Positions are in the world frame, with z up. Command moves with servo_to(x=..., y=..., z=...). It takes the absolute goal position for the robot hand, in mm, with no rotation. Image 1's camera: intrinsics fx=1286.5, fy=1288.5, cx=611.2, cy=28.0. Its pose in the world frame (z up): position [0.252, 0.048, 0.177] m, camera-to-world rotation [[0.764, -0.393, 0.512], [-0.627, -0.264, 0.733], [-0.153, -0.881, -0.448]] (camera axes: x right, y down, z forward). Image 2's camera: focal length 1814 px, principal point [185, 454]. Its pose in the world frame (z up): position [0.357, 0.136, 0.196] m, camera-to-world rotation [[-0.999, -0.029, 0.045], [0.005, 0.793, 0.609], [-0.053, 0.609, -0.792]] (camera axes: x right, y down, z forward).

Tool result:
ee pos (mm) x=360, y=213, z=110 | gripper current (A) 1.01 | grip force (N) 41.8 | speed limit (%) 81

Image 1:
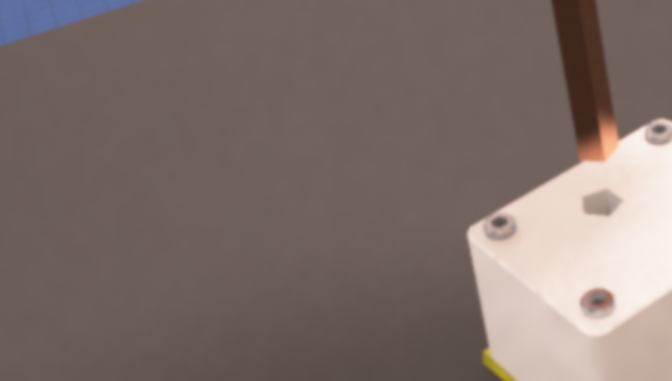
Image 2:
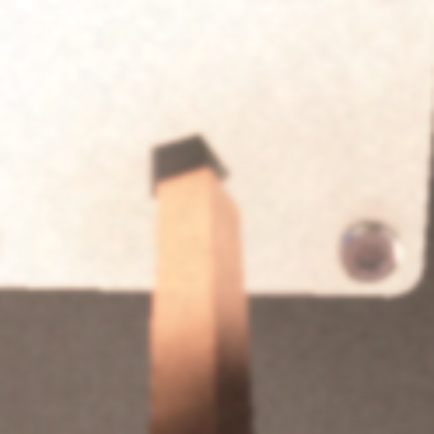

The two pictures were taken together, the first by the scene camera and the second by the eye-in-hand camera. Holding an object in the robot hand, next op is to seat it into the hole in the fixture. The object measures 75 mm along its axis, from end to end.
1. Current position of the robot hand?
x=360, y=213, z=110
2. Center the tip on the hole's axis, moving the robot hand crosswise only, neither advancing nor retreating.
servo_to(x=362, y=216, z=110)
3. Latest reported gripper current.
1.01 A
